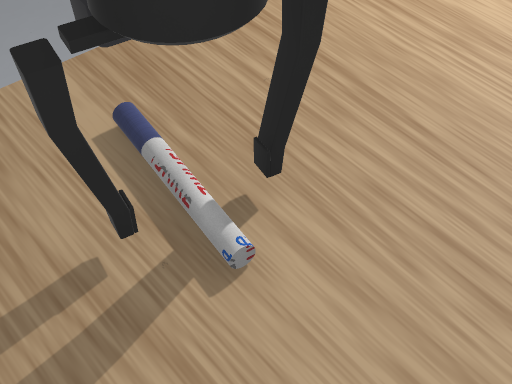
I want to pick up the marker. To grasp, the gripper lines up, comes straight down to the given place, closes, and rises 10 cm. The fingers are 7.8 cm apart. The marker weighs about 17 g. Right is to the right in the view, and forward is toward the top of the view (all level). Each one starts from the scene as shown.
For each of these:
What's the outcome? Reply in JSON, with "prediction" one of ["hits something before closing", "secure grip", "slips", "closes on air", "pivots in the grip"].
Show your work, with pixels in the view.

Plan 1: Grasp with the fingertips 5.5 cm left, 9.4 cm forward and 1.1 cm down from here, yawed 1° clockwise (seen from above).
Open fingertips: (66, 122) and (178, 85)
Their height above the table: 0.4 cm
Way in: clear.
Between the pads: nothing. They close 0.6 cm to the side of it.
Answer: {"prediction": "closes on air"}

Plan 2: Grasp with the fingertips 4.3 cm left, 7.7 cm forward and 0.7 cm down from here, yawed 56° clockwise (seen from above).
Open fingertips: (86, 99) and (191, 133)
Their height above the table: 0.8 cm
Way in: clear.
The fingers overlap it by 0.8 cm from their tips.
They meet a corner or a slope.
That's too steep for friction to hold.
Answer: {"prediction": "slips"}

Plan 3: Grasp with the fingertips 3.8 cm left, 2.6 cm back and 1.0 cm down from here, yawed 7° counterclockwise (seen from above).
Open fingertips: (59, 280) and (187, 210)
Their height above the table: 0.5 cm
Way in: a finger hits the marker at (190, 184).
Answer: {"prediction": "hits something before closing"}
